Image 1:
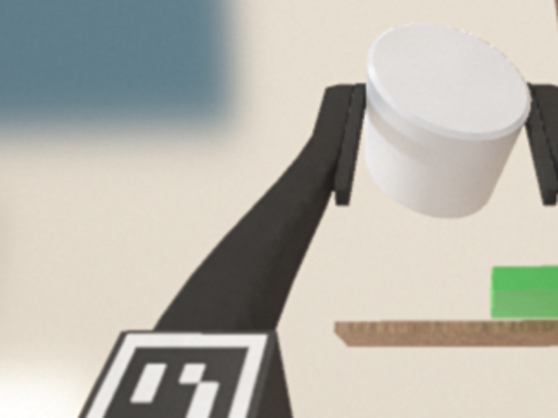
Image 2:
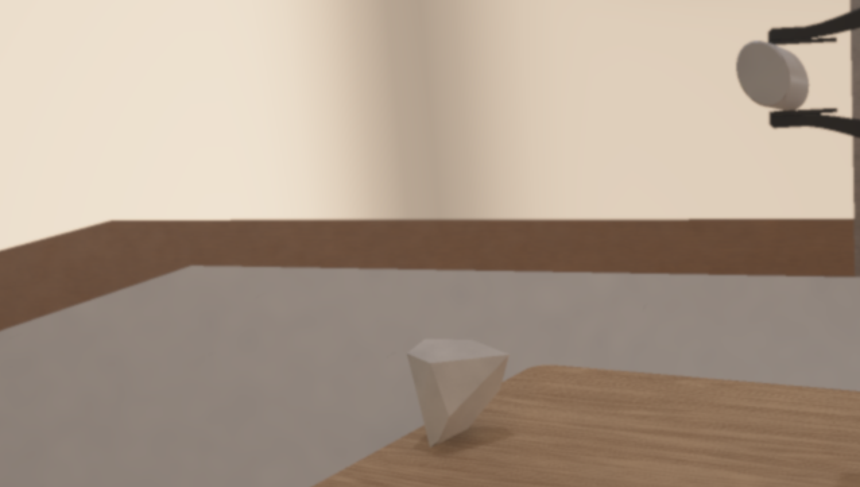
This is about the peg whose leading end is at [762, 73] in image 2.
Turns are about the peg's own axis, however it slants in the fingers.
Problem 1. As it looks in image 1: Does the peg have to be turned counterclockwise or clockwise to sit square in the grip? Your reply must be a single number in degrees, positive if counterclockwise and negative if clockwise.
28
